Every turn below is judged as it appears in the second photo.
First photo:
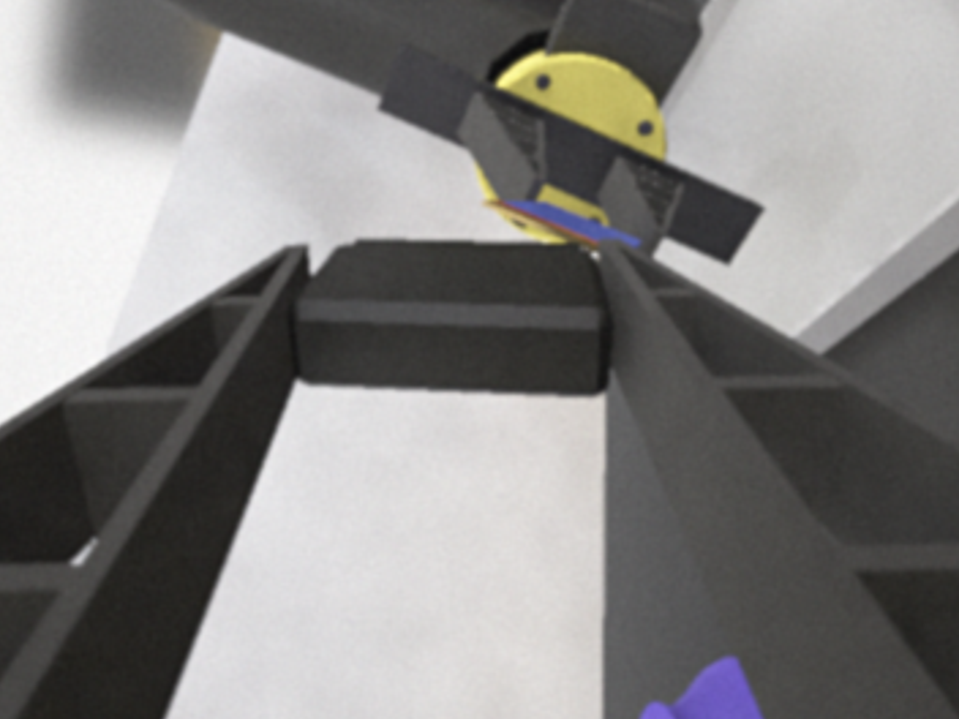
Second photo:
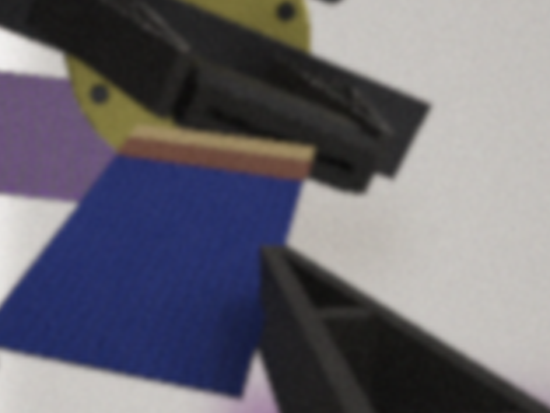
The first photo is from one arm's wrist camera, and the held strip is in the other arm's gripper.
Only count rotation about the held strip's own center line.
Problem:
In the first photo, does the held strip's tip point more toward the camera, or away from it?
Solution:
Toward
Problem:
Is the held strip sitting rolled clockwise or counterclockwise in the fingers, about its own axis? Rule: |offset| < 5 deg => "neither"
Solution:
neither
